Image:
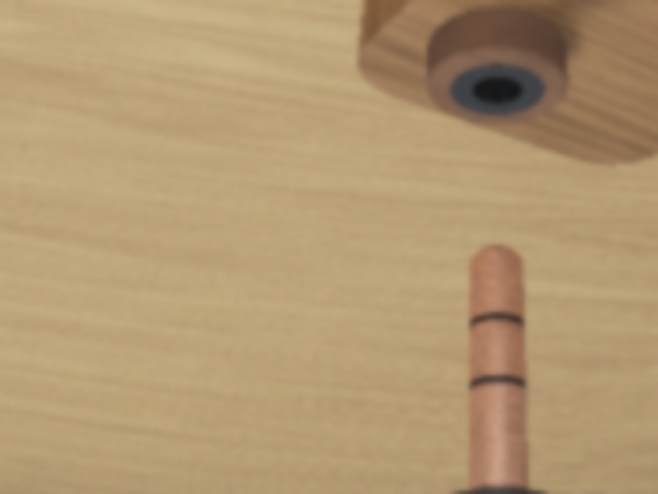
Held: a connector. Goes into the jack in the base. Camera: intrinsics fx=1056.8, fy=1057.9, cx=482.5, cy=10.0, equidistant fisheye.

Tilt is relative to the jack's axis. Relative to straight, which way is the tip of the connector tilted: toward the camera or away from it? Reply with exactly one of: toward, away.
away

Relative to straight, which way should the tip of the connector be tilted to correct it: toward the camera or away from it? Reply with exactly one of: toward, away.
toward

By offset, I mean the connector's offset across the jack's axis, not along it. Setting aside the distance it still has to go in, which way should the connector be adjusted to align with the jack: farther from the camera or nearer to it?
Farther

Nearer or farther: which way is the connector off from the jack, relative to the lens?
Nearer

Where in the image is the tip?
(496, 254)

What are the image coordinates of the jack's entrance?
(497, 90)

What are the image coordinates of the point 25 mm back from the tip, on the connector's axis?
(498, 456)

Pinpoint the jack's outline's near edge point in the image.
(497, 76)

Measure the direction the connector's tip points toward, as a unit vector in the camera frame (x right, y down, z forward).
[0.00, -0.76, 0.64]

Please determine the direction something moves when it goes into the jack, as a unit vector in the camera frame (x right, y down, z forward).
[0.00, -0.80, 0.60]

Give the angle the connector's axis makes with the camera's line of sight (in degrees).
63°

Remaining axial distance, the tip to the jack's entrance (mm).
25.0 mm

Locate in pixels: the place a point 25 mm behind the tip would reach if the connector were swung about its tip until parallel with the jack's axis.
(498, 459)

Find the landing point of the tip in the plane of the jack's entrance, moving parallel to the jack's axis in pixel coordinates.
(495, 78)
